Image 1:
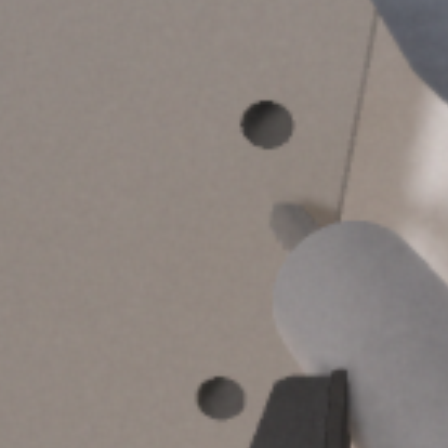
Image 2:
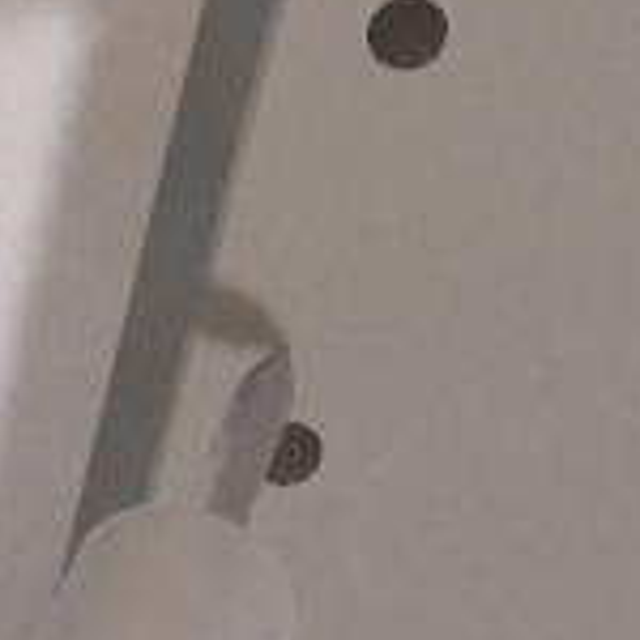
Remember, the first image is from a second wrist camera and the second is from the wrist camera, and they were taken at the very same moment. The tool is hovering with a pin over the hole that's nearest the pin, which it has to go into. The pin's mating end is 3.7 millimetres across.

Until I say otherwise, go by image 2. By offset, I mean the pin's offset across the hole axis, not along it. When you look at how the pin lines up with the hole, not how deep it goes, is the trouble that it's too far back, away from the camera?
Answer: No

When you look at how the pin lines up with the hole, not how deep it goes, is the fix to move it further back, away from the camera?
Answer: Yes

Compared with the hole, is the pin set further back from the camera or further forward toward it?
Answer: Further forward

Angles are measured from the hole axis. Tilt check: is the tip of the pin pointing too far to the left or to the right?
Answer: right

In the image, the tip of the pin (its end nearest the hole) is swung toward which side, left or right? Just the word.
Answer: right

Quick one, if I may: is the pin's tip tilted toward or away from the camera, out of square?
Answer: Toward
